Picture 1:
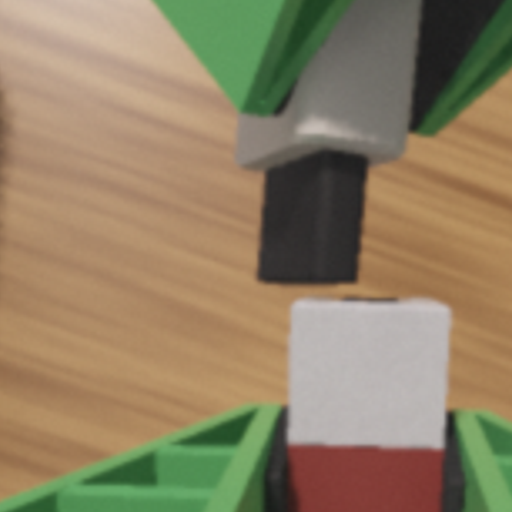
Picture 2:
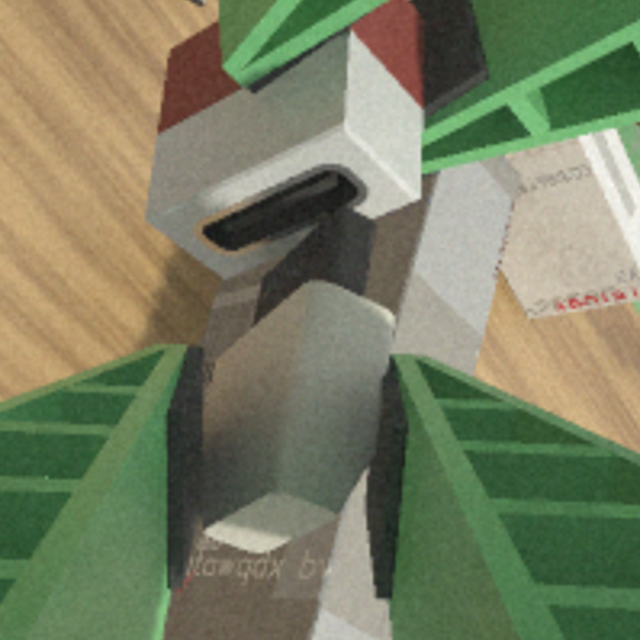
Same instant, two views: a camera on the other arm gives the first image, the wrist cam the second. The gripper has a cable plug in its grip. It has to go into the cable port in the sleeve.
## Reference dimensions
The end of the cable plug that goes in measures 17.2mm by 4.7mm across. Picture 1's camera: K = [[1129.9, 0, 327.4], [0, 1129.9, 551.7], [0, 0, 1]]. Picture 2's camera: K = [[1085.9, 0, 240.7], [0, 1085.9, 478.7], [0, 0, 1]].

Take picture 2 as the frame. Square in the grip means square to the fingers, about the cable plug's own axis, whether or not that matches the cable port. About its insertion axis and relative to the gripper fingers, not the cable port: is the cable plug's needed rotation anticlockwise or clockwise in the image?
anticlockwise

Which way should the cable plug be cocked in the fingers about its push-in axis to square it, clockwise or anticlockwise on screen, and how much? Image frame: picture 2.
anticlockwise, 28.9°

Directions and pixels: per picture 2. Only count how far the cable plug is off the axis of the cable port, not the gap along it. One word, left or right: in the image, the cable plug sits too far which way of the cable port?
right

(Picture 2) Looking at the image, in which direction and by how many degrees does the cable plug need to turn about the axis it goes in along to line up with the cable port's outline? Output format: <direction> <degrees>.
clockwise 22.2

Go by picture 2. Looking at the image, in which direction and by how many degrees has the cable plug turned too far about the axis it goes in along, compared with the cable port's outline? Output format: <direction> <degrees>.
counterclockwise 22.2

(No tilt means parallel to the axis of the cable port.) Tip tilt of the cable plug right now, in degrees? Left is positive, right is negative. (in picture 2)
-5.1°

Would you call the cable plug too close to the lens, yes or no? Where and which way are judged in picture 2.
No

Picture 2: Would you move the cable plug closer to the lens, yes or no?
Yes
